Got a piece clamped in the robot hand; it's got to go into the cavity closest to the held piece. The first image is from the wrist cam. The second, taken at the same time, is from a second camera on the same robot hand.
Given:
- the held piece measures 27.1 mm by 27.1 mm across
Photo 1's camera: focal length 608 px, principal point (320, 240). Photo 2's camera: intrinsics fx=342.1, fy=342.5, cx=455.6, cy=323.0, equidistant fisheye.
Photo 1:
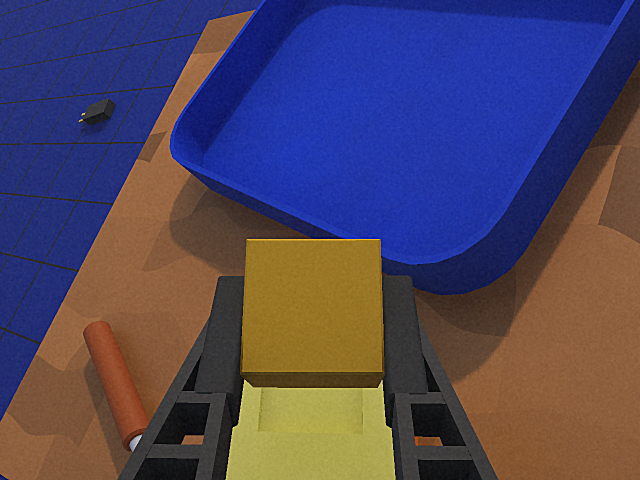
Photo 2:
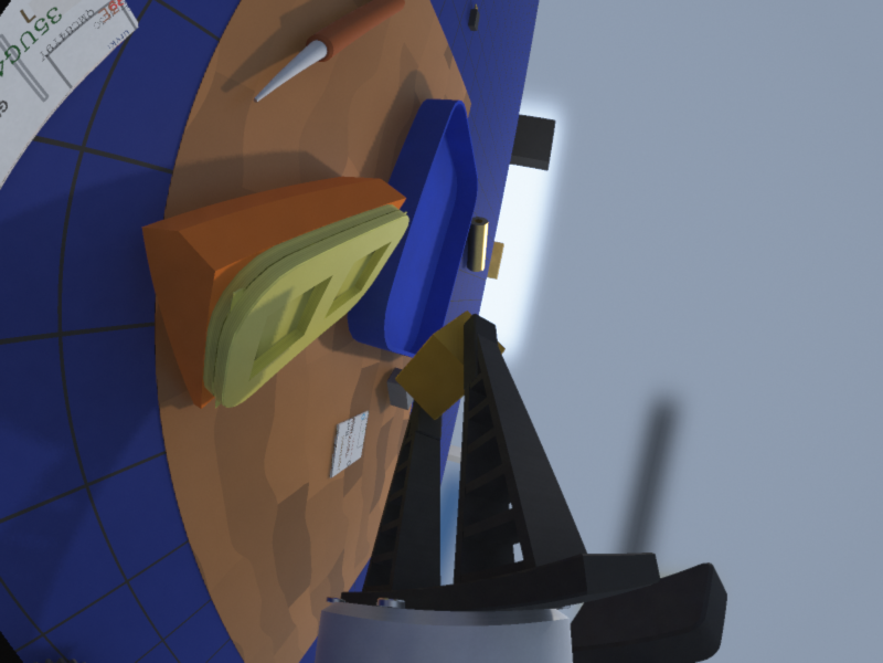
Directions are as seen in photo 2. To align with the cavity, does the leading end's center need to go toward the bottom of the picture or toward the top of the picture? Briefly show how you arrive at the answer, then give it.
Leading end at (431, 343), cavity at (358, 278)
Gap along the axis ≈ 36.8 mm
Pushed straight in, it lands at (356, 282)
Its miss has a component of 4.2 px toward the bottom of the picture
Scale that way ≈ 2.65 px/mm
Offset = 4.2 / 2.65 = 1.6 mm
So: Up

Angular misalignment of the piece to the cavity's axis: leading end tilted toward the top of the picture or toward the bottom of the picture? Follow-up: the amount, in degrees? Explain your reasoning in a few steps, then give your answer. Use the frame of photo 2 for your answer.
Leading end at (431, 343)
10 mm back along its center line: (450, 362)
If it were straight, that would be at (452, 360)
The difference has a component of 3.3 px toward the bottom of the picture
At about 2.66 px/mm, that's 3.3 / 2.66 = 1.2 mm
Its rear end leans asin(1.2 / 10) = 7° that way, so its leading end points toward the top of the picture
So: 7° up

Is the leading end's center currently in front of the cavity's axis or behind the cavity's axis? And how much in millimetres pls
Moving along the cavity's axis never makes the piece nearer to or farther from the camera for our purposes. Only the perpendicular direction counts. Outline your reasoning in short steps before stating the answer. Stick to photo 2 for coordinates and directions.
Photo 2: leading end at (431, 343), cavity at (358, 278)
Photo 1: leading end at (315, 327), cavity at (312, 381)
Let g be the gap along the axis, d the offset away from photo 2's camera, and s the offset downward in photo 2
s ≈ 1.6 mm
In photo 2 it looks 36.2 mm out along the axis: 0.98 g + 0.22 d = 36.2
In photo 1 it looks 2.0 mm across the axis (right is positive): 0.69 d + 0.73 s = 2.0
Solving: g = 36.7 mm, d = 1.2 mm
So: 1.2 mm behind

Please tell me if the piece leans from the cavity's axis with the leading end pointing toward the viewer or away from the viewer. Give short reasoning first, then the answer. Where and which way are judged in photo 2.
If it were straight, the piece would be seen about 94° from end-on
It's seen about 84° from end-on
Its rear end leans 94 - 84 = 10° toward the viewer, so its leading end points away from the viewer
So: Away
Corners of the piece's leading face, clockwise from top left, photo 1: (260, 272), (372, 271), (375, 386), (256, 385)
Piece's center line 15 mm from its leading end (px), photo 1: (313, 311)
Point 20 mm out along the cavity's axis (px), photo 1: (309, 354)
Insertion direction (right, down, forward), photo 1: [0.02, 0.53, 0.85]
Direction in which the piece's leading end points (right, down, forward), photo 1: [0.02, 0.34, 0.94]
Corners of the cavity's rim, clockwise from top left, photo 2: (354, 262), (391, 241), (360, 291), (323, 319)
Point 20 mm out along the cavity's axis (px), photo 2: (398, 312)
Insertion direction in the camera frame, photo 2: [-0.78, -0.63, -0.08]
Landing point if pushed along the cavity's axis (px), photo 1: (319, 381)

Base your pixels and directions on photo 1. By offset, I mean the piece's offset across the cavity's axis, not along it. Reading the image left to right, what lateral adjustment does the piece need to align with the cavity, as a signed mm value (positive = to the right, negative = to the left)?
-2.0 mm

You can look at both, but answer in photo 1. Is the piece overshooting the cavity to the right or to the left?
right
